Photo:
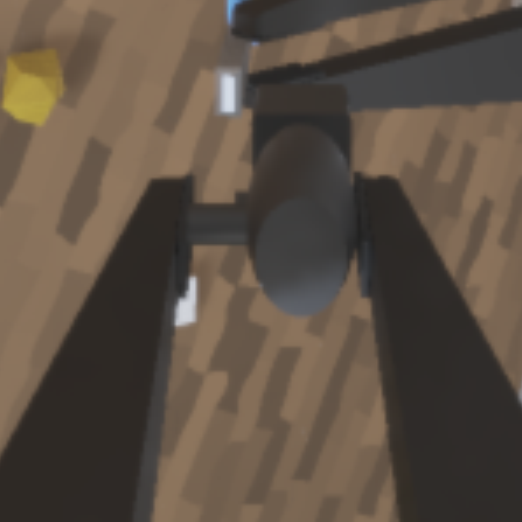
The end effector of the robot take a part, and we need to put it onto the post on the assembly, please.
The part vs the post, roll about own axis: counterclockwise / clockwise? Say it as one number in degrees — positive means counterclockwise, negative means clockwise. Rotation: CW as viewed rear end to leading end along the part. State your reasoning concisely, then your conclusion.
Across its leading end, its midline runs from [256, 138] to [346, 139]
Matched to the post, that would run from [256, 138] to [346, 140]
So it's rolled about 1° counterclockwise
So: 1
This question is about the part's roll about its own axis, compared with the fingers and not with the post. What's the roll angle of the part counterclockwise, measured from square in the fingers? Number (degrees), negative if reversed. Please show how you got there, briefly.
Across its leading end, its midline runs from [256, 138] to [346, 139]
Square in the fingers, that would run from [256, 138] to [346, 139]
So it's rolled about 0°
So: 0
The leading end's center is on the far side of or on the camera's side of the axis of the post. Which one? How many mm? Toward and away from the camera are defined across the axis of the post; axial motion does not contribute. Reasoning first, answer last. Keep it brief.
Leading end at [301, 139], post at [228, 94]
Gap along the axis ≈ 1.0 mm
Pushed straight on, it lands at [301, 137]
Its miss has a component of 38.0 px away from the camera
Scale that way ≈ 5.29 px/mm
Offset = 38.0 / 5.29 = 7.2 mm
So: Far side, 7.2 mm
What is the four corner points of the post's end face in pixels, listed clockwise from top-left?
[222, 76], [235, 76], [234, 112], [222, 112]
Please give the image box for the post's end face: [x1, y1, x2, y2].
[222, 76, 235, 112]
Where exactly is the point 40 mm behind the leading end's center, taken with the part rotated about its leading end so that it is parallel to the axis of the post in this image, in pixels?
[305, 230]
